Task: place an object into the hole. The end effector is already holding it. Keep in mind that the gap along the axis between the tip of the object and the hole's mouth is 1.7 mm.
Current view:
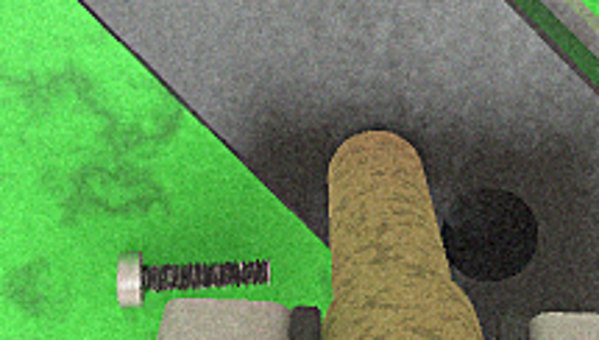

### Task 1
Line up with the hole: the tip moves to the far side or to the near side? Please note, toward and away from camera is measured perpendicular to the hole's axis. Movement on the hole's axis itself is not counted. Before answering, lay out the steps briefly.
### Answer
Tip at (375,174), hole at (489,235)
Gap along the axis ≈ 1.7 mm
Pushed straight in, it lands at (375,169)
Its miss has a component of 65.2 px to the near side
Scale that way ≈ 9.16 px/mm
Offset = 65.2 / 9.16 = 7.1 mm
So: Far side
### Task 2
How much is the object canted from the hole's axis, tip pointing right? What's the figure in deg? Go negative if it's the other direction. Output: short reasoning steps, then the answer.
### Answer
Tip at (375,174)
30 mm back along its center line: (389,266)
If it were straight, that would be at (363,264)
The difference has a component of 25.8 px right
At about 11.52 px/mm, that's 25.8 / 11.52 = 2.2 mm
Its tail end leans asin(2.2 / 30) = 4° that way, so its tip points left
So: -4
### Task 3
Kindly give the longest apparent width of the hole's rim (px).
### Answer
97 px
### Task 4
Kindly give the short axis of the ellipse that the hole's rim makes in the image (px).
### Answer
94 px
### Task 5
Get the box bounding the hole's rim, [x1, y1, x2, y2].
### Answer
[441, 187, 537, 281]
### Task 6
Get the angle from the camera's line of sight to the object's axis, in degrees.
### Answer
16°
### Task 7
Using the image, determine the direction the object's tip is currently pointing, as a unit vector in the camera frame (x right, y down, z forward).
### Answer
[-0.06, -0.12, 0.99]
